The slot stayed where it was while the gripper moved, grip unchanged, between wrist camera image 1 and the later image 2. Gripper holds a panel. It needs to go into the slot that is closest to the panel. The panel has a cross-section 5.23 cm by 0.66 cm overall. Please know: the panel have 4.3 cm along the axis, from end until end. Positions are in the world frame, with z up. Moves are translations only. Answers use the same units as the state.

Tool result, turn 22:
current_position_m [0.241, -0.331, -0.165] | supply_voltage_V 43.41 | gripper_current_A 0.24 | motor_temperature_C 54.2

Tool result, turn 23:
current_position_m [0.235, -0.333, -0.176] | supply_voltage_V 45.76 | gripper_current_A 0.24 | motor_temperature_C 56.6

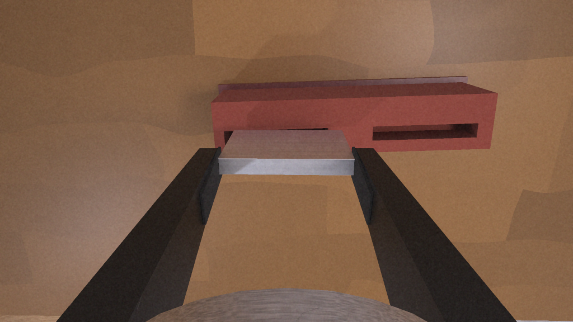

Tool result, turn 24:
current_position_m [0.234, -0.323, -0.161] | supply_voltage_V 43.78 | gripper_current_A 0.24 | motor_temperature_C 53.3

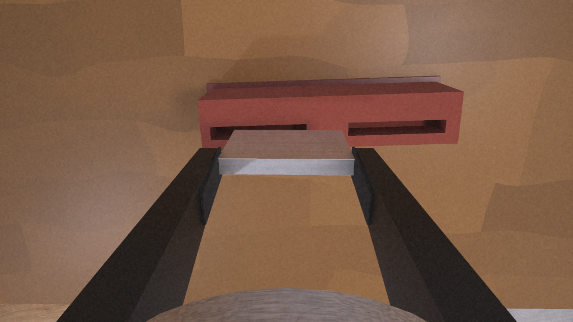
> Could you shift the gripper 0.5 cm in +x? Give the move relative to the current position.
[0.005, 0.000, 0.000]
